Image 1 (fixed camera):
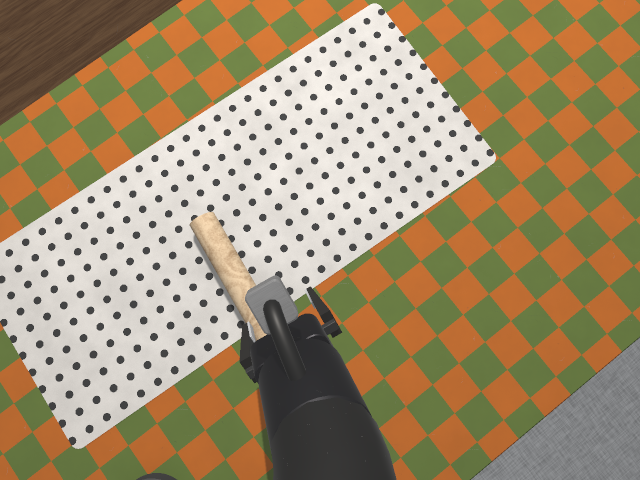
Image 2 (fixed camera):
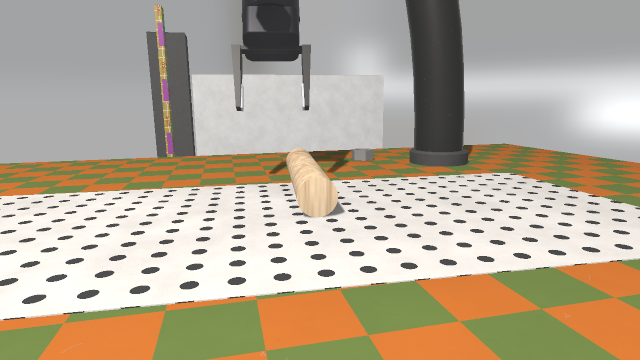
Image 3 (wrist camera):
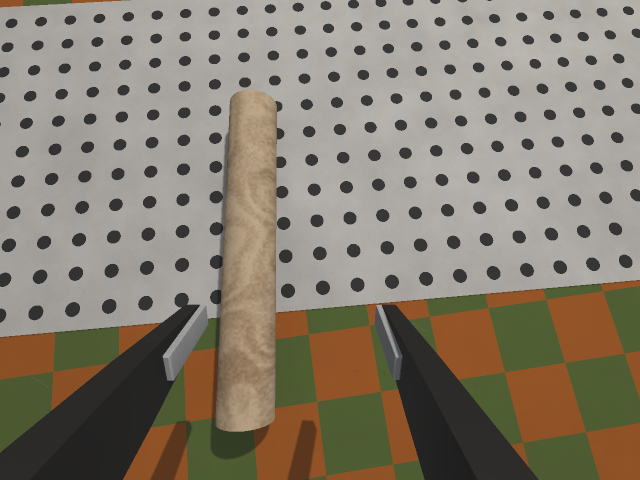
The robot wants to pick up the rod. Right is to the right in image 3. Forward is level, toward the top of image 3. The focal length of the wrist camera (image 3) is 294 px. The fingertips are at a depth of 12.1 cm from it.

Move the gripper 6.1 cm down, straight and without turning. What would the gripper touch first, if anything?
The rod

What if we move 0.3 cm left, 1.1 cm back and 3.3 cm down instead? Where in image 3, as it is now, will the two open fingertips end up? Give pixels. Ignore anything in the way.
(223, 334) and (357, 334)

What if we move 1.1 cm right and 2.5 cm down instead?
(247, 312) and (386, 312)

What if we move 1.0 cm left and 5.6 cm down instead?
(224, 311) and (340, 311)

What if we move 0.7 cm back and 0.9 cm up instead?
(197, 335) and (380, 335)

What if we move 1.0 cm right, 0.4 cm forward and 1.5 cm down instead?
(240, 304) and (388, 304)

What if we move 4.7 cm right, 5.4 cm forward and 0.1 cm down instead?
(321, 192) and (471, 193)

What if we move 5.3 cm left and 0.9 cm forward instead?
(82, 291) and (248, 291)

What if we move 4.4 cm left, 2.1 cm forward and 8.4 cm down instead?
(190, 280) and (288, 280)
